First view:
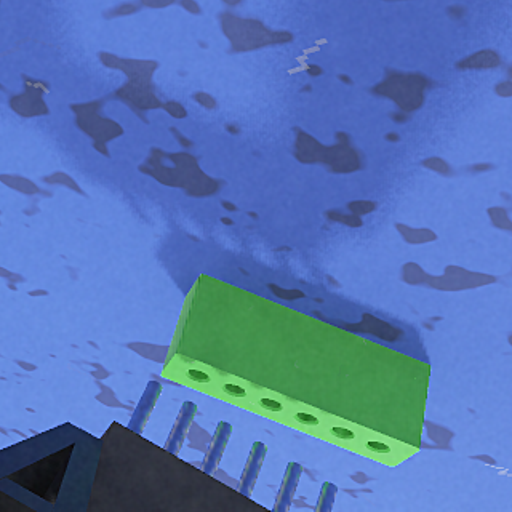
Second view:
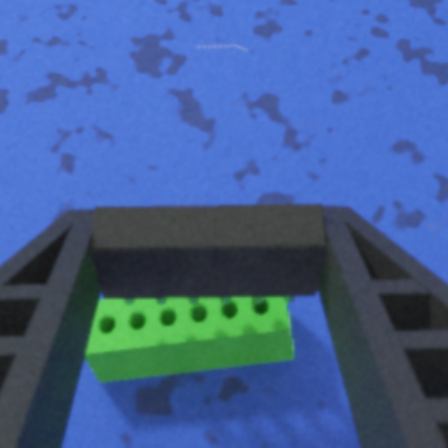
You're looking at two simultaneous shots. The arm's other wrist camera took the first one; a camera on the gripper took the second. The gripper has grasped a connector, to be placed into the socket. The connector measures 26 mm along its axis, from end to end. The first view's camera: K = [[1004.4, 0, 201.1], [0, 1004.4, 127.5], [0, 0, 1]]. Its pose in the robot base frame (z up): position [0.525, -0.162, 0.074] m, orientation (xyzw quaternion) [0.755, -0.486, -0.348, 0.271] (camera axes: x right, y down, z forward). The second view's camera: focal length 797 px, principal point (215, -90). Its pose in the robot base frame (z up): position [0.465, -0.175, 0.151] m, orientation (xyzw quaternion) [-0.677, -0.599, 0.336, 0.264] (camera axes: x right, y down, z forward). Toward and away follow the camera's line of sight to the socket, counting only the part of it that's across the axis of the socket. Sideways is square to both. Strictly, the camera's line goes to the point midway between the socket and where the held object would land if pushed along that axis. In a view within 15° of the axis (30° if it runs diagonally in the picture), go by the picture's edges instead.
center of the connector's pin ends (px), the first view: (243, 436)
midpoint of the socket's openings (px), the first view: (288, 411)
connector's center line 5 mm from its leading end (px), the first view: (229, 470)
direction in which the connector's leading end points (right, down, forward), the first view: [0.36, -0.63, 0.69]
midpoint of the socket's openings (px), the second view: (183, 315)
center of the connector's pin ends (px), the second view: (209, 297)
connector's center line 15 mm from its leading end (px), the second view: (209, 259)
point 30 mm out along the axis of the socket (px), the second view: (148, 220)
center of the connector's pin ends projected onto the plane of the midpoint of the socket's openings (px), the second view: (214, 312)
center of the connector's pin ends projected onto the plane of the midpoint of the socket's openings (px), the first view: (252, 397)
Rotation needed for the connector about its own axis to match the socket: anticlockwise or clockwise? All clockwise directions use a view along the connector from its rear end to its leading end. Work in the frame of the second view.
anticlockwise
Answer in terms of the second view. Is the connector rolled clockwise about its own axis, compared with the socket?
yes
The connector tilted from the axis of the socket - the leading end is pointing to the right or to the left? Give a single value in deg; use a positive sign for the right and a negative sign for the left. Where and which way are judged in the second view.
-6
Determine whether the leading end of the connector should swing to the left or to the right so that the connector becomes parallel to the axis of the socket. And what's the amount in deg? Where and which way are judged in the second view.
6° right
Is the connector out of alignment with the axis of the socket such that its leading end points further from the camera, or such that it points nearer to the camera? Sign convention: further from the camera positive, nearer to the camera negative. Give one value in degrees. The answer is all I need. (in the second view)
7
